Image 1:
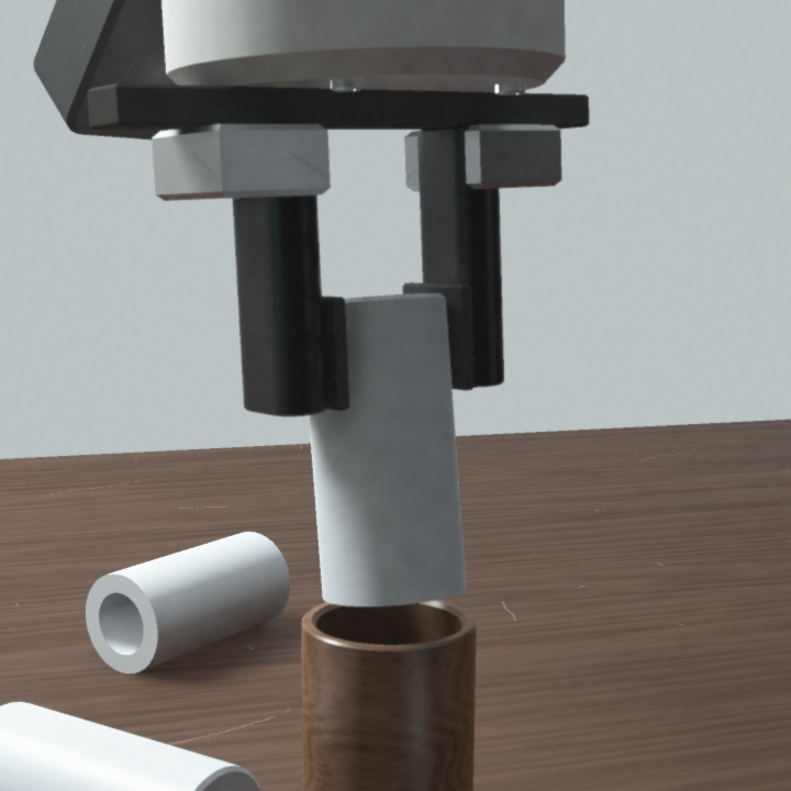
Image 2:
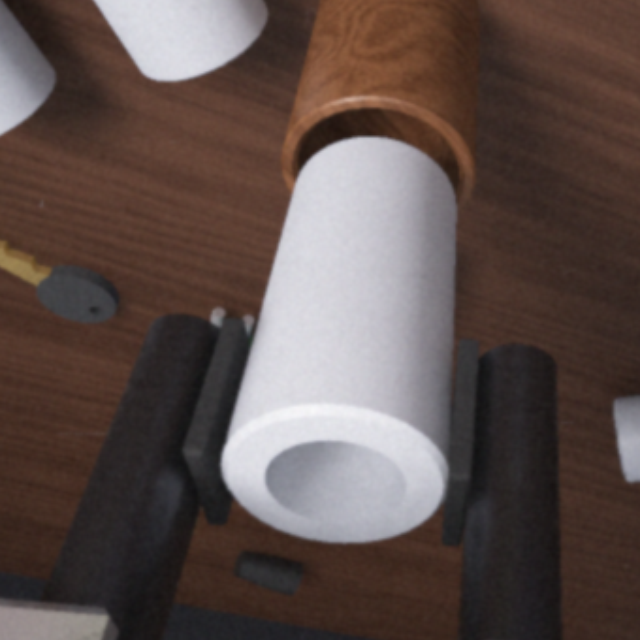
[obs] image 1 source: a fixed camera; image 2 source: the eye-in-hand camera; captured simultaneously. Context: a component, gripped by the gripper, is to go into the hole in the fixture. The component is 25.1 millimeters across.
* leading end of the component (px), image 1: [394, 591]
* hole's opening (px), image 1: [389, 619]
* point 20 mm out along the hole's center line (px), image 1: [389, 508]
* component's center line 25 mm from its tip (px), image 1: [384, 449]
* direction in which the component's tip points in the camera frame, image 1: [0.07, 1.00, 0.03]
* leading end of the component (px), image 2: [375, 206]
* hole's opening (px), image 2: [378, 176]
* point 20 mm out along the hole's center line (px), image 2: [365, 272]
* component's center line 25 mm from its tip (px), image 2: [359, 319]
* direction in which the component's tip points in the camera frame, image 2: [0.01, -0.66, 0.75]
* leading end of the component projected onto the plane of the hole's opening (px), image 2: [378, 183]
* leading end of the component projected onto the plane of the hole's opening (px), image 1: [394, 621]

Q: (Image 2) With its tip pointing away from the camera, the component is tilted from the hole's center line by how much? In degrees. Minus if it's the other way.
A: 8.4

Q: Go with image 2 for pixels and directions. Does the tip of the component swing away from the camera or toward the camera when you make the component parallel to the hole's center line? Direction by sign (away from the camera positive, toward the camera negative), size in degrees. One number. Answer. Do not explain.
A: -8.4

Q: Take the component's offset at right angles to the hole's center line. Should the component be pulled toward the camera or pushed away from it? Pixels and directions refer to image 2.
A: pulled

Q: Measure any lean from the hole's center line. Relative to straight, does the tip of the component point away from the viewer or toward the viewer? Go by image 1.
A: toward

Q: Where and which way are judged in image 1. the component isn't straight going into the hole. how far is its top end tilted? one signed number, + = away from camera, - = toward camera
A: +7.0°
